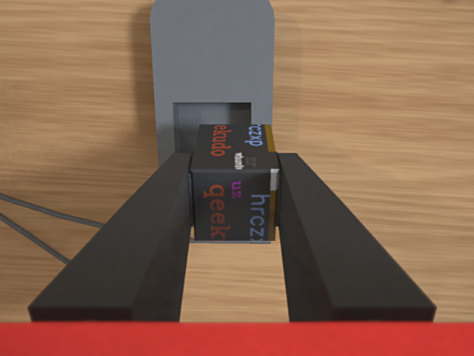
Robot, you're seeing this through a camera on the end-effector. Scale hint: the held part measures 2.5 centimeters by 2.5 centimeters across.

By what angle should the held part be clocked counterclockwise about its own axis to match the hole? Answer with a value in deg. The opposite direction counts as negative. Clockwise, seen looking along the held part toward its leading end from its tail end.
0
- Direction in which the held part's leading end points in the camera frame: [0.00, -0.48, 0.88]
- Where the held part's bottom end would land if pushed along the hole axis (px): x=235, y=139
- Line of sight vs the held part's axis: 26 deg
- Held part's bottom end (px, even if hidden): x=235, y=155
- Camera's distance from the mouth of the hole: 18.5 cm
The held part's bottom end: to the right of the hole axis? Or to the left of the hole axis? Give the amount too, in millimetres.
Right, 9.7 mm
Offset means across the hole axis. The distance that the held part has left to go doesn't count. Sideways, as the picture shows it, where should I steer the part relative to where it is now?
Further left
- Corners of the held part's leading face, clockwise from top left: x=201, y=125, x=268, y=125, x=266, y=183, x=204, y=183
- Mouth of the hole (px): x=212, y=141
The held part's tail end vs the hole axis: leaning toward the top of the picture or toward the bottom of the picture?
Down
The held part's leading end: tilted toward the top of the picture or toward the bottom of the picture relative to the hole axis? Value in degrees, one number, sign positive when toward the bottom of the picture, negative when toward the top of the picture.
-11
